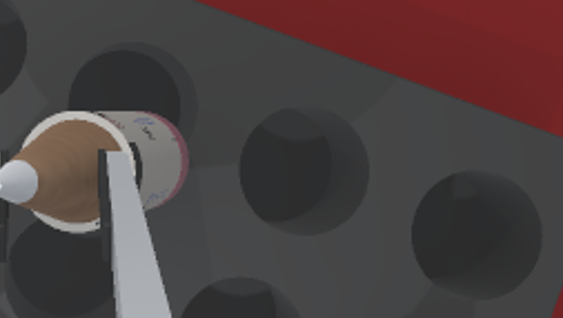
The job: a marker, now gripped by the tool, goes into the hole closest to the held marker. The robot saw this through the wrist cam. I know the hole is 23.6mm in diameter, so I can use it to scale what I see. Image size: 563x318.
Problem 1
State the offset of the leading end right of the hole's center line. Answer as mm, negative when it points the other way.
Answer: 1
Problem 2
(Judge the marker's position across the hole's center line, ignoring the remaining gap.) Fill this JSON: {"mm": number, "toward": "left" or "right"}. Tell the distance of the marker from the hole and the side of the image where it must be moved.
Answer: {"mm": 1, "toward": "left"}
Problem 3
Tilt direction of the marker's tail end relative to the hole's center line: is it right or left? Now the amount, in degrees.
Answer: 15 degrees left
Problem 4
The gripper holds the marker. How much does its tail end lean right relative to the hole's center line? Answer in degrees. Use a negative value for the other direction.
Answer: -15
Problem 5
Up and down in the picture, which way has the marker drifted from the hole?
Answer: Down
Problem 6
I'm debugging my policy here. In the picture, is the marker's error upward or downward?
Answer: Downward
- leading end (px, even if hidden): (141, 160)
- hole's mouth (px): (132, 106)
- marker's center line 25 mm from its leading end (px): (111, 165)
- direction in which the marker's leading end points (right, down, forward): [0.27, 0.03, 0.96]
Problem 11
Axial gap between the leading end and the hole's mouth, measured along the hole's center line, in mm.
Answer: Hard to tell when looking along the axis: about 0 to 23 mm. A look from the side would help.
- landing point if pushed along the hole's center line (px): (140, 159)
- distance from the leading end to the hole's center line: 10 mm
